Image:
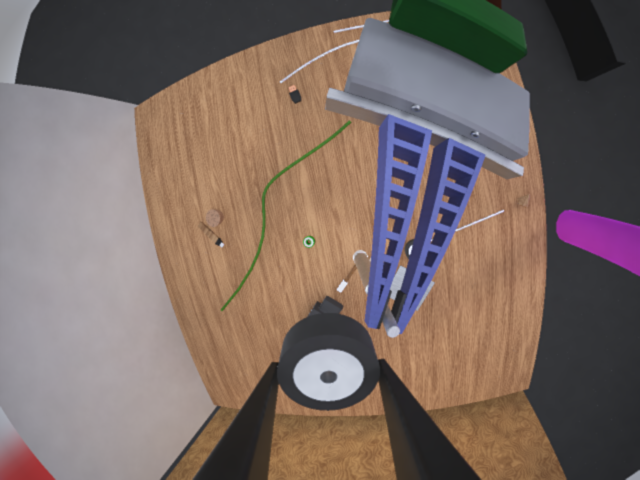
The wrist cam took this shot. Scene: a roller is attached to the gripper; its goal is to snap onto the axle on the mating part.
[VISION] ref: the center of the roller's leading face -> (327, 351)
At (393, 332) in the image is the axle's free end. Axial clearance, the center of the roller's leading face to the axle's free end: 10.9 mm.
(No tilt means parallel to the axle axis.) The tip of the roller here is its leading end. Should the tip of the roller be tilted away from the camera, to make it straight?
No

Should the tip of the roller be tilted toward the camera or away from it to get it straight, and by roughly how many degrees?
Toward the camera, 2°
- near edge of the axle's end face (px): (392, 327)
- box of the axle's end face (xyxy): [387, 326, 400, 338]
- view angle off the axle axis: 37°
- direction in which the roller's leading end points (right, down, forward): [0.00, -0.21, 0.98]
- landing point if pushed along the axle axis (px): (326, 336)
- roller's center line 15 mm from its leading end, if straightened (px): (328, 374)
